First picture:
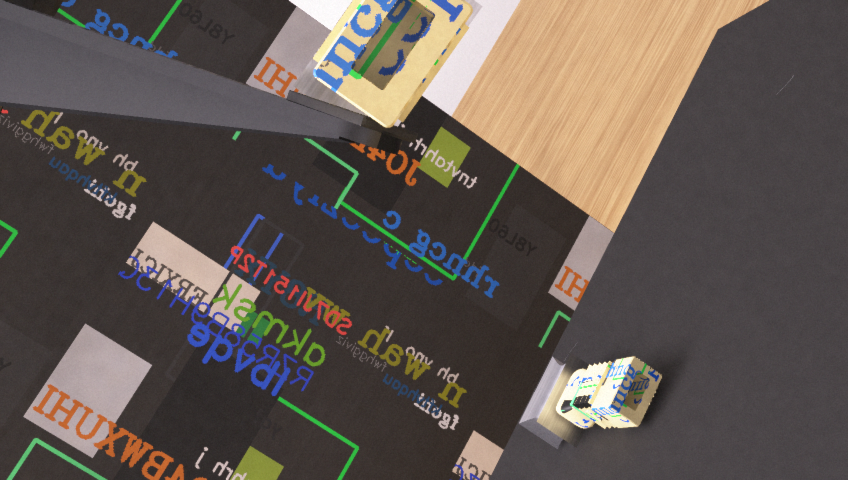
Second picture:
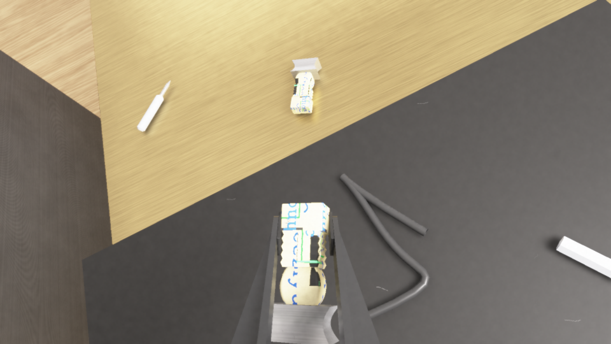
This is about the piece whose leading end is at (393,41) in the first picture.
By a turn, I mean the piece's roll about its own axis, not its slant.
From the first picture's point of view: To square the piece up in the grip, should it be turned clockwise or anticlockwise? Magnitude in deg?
anticlockwise, 17°
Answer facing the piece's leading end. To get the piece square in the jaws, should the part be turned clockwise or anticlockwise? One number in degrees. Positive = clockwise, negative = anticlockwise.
-17
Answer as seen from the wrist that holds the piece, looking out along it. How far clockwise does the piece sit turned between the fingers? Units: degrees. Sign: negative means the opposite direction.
-17
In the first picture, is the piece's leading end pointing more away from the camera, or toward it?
toward
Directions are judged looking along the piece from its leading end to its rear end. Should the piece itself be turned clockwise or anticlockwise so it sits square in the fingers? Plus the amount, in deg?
anticlockwise, 17°
